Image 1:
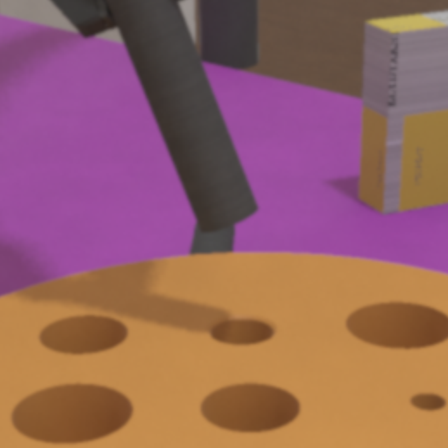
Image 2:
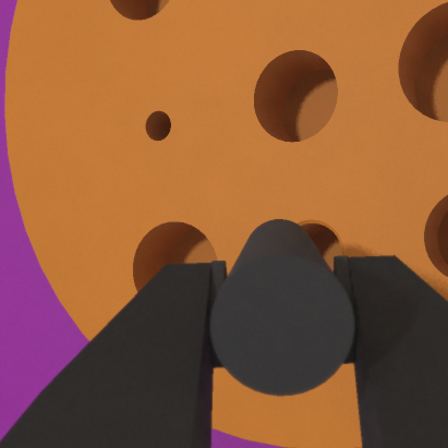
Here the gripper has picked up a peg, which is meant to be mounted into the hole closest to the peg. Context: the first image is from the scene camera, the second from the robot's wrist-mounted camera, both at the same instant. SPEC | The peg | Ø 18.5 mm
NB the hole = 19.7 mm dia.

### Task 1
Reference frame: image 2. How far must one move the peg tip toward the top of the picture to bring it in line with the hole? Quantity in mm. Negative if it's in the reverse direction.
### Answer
-0.2
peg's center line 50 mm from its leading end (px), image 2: (280, 278)
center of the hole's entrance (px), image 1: (242, 329)
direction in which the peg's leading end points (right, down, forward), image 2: [0.03, -0.20, 0.98]
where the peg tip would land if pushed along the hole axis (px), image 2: (321, 253)
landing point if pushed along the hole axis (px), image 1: (231, 329)
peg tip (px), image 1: (229, 219)
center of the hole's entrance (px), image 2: (310, 254)
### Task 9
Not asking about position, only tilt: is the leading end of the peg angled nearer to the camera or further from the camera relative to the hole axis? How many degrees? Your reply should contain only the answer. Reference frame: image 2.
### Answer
further, 21°
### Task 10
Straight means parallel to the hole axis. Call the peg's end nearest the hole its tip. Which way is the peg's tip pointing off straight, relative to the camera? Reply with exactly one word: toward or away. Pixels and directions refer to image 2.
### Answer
away
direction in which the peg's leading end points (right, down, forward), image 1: [0.37, 0.87, 0.33]
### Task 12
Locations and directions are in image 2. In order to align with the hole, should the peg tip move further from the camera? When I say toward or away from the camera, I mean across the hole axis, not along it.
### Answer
yes
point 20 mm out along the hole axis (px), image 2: (288, 255)
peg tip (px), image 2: (279, 254)
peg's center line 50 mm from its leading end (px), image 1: (164, 57)
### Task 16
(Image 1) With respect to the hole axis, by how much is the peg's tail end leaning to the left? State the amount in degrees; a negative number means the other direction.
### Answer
21
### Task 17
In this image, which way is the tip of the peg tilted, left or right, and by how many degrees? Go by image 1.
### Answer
Right, 21 degrees
